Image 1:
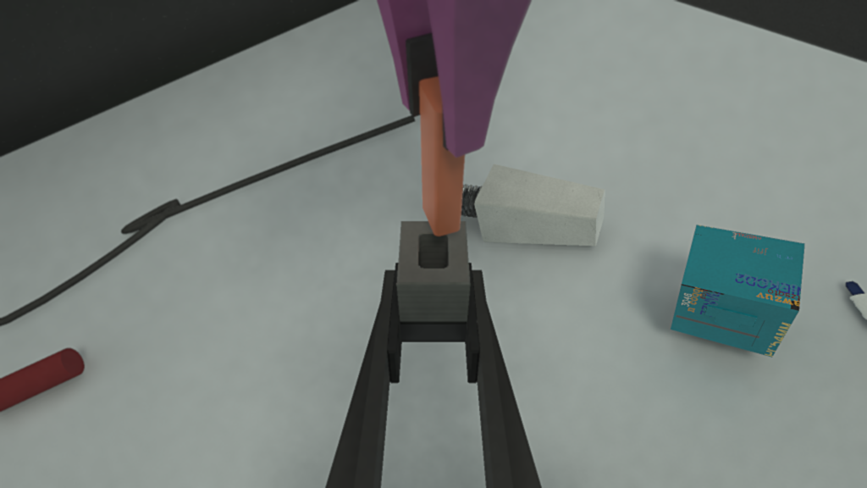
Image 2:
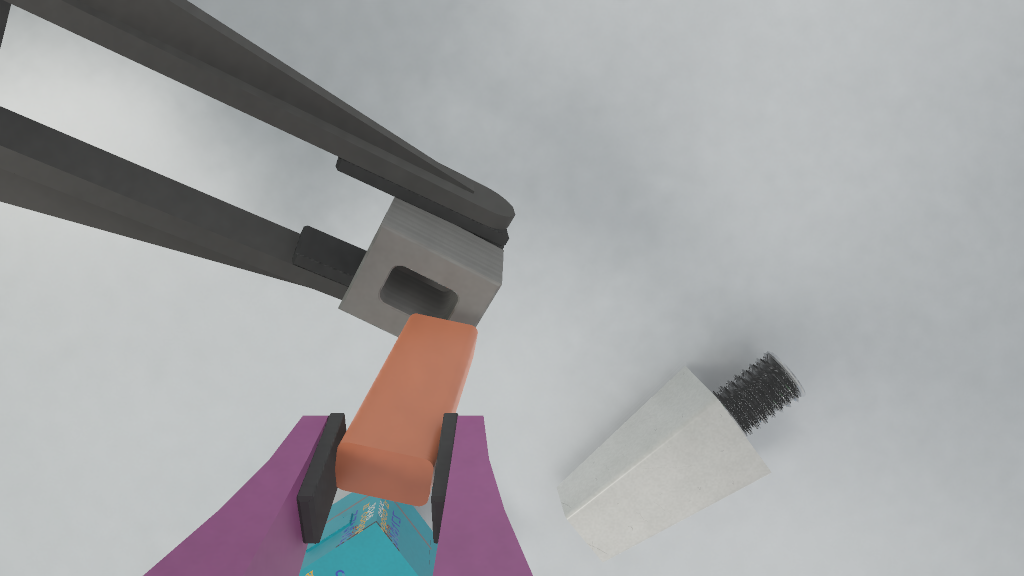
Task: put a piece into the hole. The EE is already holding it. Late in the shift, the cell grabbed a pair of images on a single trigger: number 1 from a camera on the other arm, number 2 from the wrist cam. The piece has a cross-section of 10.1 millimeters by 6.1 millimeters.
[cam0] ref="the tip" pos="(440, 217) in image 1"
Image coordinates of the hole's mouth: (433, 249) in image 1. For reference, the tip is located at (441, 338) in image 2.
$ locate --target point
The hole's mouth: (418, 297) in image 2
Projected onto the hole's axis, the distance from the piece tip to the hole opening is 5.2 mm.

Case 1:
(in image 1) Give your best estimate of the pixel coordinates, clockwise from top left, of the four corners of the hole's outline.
(418, 232), (448, 232), (449, 267), (417, 267)
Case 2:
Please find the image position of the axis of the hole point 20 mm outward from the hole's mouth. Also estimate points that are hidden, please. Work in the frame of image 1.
(433, 179)
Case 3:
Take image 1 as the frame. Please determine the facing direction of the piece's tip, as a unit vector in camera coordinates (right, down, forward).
[0.00, 0.62, 0.79]
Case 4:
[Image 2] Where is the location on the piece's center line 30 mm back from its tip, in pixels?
(388, 462)
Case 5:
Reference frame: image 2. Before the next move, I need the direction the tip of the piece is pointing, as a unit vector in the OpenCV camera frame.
[0.10, -0.37, 0.92]
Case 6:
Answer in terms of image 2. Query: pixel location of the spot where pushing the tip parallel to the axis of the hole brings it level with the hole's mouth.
(444, 321)
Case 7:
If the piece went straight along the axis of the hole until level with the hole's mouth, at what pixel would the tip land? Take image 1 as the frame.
(440, 233)
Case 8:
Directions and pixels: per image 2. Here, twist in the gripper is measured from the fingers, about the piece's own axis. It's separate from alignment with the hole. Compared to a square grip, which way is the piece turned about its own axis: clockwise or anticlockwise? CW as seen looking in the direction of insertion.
Clockwise
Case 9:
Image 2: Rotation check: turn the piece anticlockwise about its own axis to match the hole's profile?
No
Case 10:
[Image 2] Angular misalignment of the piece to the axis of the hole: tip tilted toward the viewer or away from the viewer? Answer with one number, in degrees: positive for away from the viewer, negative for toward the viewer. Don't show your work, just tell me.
1
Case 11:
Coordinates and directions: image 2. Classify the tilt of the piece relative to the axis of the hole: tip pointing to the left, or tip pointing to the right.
Right
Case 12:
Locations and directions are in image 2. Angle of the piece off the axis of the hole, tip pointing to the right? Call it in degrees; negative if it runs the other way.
6
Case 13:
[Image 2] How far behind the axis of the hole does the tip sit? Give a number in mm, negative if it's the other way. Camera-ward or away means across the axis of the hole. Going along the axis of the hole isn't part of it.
3
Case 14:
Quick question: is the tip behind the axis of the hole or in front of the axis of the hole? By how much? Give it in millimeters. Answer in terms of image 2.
Behind, 3 mm
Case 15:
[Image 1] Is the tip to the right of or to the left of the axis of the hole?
Right
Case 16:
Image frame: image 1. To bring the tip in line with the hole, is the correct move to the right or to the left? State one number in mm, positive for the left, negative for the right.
2
